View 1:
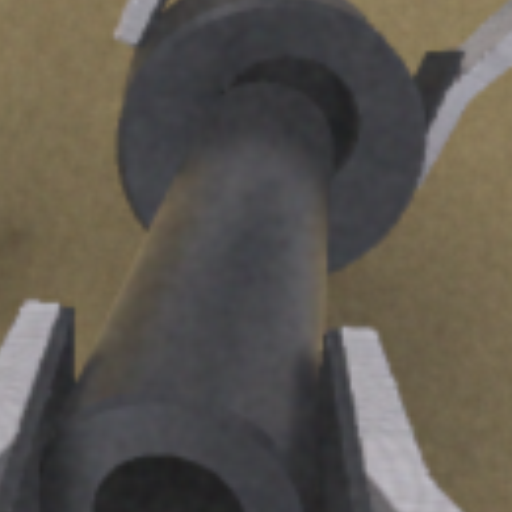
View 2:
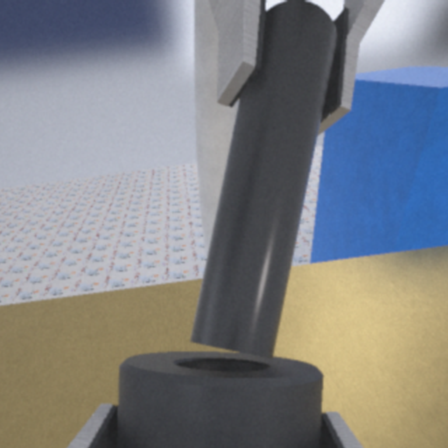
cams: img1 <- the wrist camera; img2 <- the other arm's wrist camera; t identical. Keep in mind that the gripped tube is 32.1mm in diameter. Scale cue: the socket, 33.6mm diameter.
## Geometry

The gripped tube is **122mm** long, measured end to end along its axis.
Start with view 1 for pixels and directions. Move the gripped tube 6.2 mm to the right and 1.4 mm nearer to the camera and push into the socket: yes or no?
No. Swing the gripped tube's rear end 10 degrees to the right and 3 degrees further from the camera, pivoting on its leading end. Then make that move, and slide it straight in.
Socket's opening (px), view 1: (285, 127)
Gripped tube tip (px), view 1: (264, 146)
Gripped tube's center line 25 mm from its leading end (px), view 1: (253, 187)
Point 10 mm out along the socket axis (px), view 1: (290, 142)
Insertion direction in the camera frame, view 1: [-0.02, -0.32, 0.95]
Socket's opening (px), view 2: (221, 363)
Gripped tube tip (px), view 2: (230, 350)
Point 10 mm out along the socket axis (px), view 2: (222, 336)
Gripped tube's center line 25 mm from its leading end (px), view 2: (243, 286)
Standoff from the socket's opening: 4.6 mm
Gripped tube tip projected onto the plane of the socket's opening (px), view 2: (230, 362)
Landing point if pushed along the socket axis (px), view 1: (262, 140)
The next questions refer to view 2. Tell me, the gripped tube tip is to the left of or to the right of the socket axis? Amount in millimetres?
3.3 mm right
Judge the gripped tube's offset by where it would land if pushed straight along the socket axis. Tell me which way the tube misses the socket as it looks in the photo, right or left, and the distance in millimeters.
Right, 3.3 millimeters
